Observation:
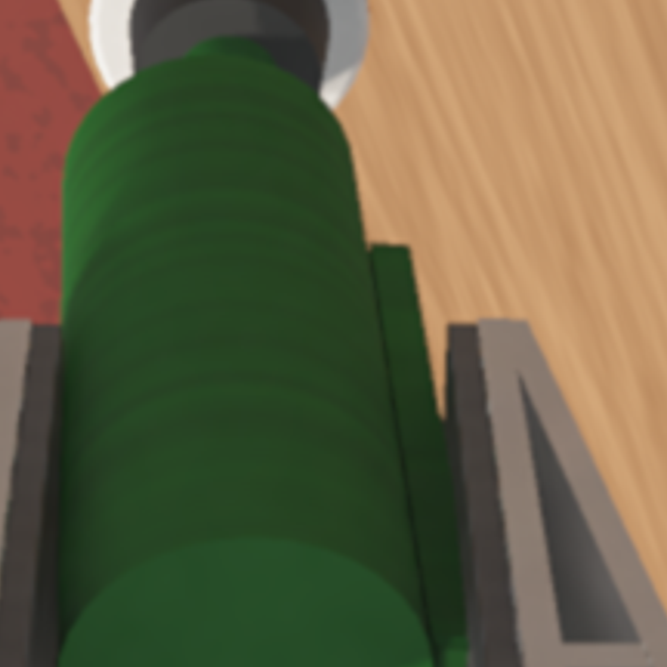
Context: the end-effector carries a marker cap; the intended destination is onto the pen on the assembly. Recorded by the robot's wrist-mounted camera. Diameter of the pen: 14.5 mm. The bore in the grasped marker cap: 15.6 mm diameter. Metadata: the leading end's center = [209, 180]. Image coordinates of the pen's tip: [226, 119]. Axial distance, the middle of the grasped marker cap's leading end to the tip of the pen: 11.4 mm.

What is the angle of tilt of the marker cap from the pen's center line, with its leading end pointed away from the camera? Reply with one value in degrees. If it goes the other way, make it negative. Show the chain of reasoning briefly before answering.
If it were straight, the marker cap would be seen about 29° from end-on
It's seen about 32° from end-on
Its rear end leans 32 - 29 = 3° away from the camera, so its leading end points toward the camera
Final answer: -3
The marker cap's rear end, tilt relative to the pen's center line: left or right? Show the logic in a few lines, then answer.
Leading end at [209, 180]
30 mm back along its center line: [229, 472]
If it were straight, that would be at [197, 451]
The difference has a component of 33.2 px right
At about 18.4 px/mm, that's 33.2 / 18.4 = 1.8 mm
Its rear end leans asin(1.8 / 30) = 3° that way, so its leading end points left
Final answer: Right
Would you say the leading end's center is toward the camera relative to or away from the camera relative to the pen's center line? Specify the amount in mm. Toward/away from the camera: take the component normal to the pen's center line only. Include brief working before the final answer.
Leading end at [209, 180], pen at [226, 119]
Gap along the axis ≈ 11.4 mm
Pushed straight on, it lands at [212, 96]
Its miss has a component of 22.0 px toward the camera
Scale that way ≈ 13.2 px/mm
Offset = 22.0 / 13.2 = 1.7 mm
Final answer: Toward, 1.7 mm
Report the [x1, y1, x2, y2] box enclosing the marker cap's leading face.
[63, 52, 354, 300]
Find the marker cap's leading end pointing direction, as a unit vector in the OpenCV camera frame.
[-0.05, -0.59, 0.81]
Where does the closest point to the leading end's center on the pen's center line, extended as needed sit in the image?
[223, 203]
